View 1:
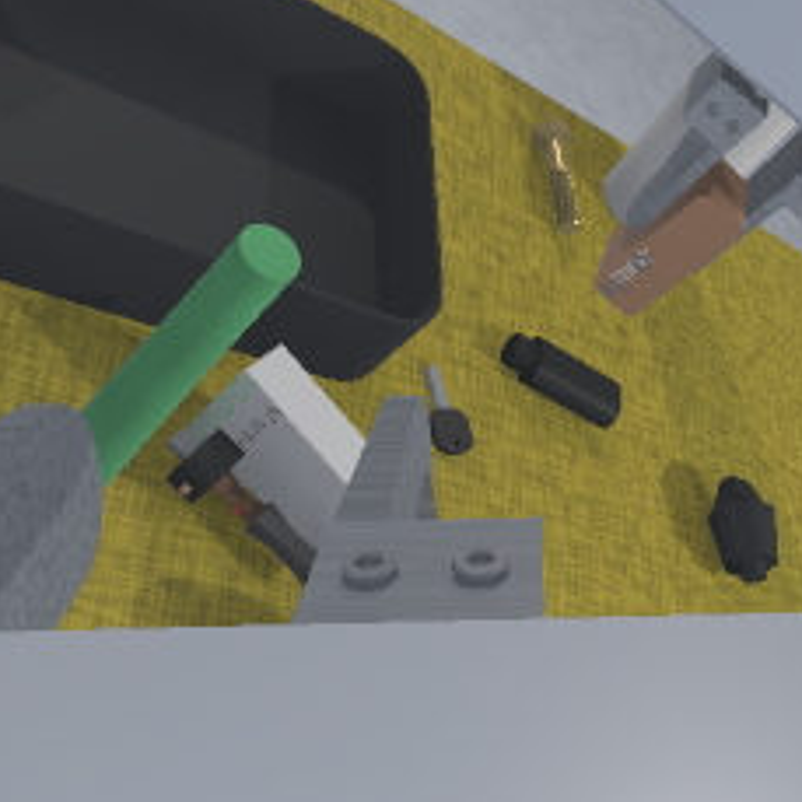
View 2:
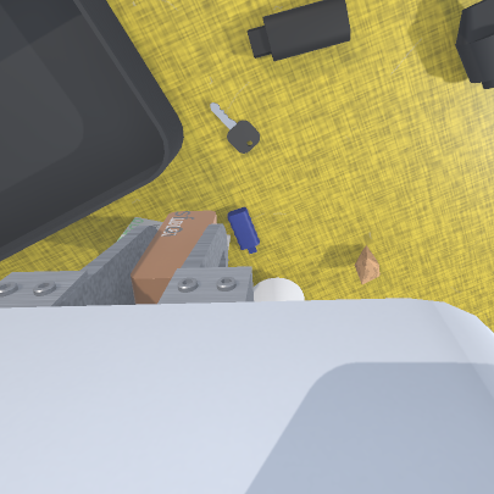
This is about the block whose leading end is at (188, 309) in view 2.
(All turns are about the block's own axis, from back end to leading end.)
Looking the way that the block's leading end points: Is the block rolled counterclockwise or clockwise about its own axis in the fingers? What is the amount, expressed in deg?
4 degrees counterclockwise
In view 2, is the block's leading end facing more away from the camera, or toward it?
Away
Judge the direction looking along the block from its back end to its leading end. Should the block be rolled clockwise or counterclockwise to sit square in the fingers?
Clockwise
